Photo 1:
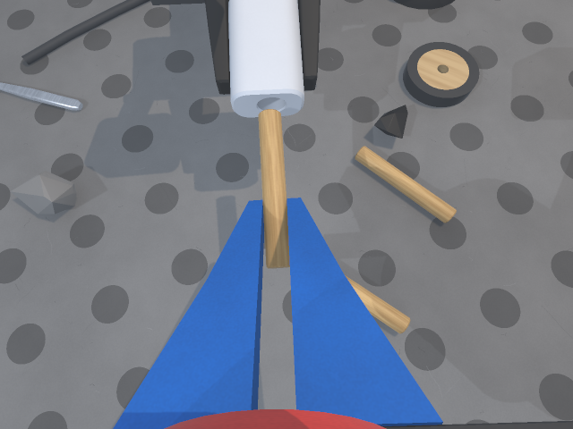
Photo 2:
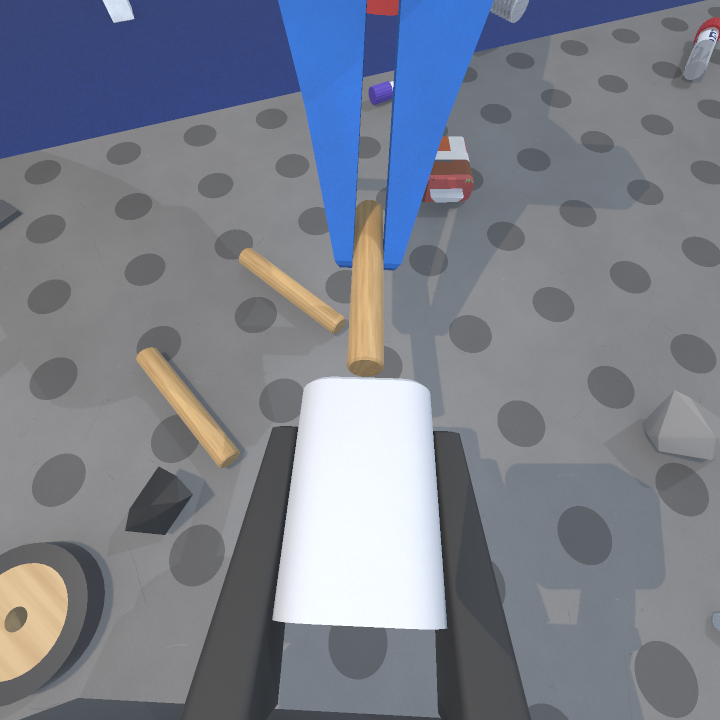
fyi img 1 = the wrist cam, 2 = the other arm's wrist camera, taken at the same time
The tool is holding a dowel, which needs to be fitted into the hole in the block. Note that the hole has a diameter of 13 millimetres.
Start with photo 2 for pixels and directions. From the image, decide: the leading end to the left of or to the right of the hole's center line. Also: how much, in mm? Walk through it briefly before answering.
Leading end at (365, 368), hole at (360, 395)
Gap along the axis ≈ 6.3 mm
Pushed straight in, it lands at (364, 388)
Its miss has a component of 3.8 px to the right
Scale that way ≈ 3.68 px/mm
Offset = 3.8 / 3.68 = 1.0 mm
Answer: 1.0 mm right
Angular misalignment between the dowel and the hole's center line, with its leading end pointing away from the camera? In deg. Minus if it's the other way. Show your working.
Leading end at (365, 368)
50 mm back along its center line: (368, 245)
If it were straight, that would be at (369, 246)
The difference has a component of 0.7 px nearer to the camera
At about 2.29 px/mm, that's 0.7 / 2.29 = 0.3 mm
Its back end leans asin(0.3 / 50) = 0° that way
Answer: 0
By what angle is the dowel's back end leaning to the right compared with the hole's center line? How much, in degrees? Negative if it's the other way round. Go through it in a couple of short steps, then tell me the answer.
Leading end at (365, 368)
50 mm back along its center line: (368, 245)
If it were straight, that would be at (369, 246)
The difference has a component of 1.3 px to the left
At about 2.86 px/mm, that's 1.3 / 2.86 = 0.5 mm
Its back end leans asin(0.5 / 50) = 1° that way, so its leading end points to the right
Answer: -1
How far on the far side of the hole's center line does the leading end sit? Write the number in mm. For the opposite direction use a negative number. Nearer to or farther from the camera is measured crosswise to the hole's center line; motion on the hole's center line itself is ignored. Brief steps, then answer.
Photo 2: leading end at (365, 368), hole at (360, 395)
Photo 1: leading end at (269, 114), hole at (271, 105)
Let g be the gap along the axis, d the offset away from photo 2's camera, and s the offset to the right in photo 2
s ≈ 1.0 mm
In photo 2 it looks 7.4 mm out along the axis: 0.89 g - 0.45 d = 7.4
In photo 1 it looks 3.6 mm out along the axis: 0.88 g + 0.48 d = 3.6
Solving: g = 6.3 mm, d = -4.0 mm
Answer: -4.0
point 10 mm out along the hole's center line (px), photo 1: (272, 125)
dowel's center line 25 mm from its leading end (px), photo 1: (272, 166)
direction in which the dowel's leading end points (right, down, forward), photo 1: [-0.06, -0.98, 0.19]
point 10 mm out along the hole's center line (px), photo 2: (361, 364)
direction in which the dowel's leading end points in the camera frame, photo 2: [-0.03, 0.85, -0.53]
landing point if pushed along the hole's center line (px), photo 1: (269, 101)
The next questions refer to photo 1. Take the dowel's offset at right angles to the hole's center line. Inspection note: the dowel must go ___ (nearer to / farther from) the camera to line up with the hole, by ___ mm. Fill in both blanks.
Farther from, 3.9 mm
